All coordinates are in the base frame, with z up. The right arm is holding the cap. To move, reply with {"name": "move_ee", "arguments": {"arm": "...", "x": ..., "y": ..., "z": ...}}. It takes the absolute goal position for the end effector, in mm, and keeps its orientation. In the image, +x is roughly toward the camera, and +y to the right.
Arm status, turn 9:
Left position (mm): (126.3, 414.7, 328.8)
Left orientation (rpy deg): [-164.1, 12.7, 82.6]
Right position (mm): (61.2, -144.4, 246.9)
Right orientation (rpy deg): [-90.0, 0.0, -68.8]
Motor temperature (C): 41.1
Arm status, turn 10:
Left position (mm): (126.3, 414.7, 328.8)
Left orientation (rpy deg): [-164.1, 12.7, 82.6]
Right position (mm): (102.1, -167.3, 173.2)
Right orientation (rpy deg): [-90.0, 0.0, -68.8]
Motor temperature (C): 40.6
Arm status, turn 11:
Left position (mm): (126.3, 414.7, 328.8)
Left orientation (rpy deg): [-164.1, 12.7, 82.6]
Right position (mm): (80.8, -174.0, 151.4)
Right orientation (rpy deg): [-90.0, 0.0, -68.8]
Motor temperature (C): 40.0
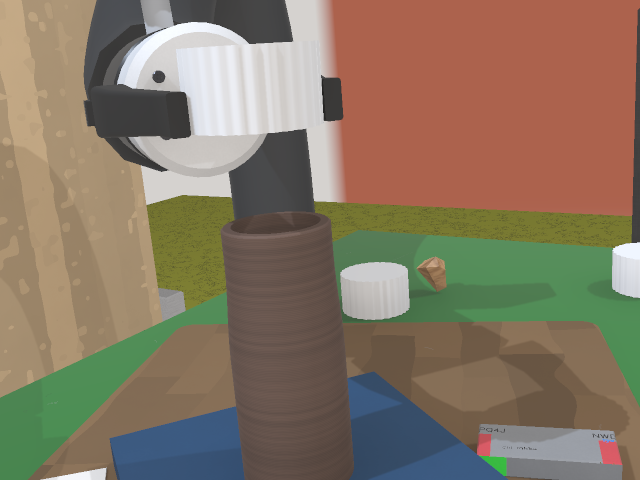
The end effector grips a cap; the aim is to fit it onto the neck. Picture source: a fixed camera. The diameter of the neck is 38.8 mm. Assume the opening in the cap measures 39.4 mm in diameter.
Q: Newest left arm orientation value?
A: [-164.1, 12.7, 82.6]
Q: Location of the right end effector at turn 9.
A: (61.2, -144.4, 246.9)
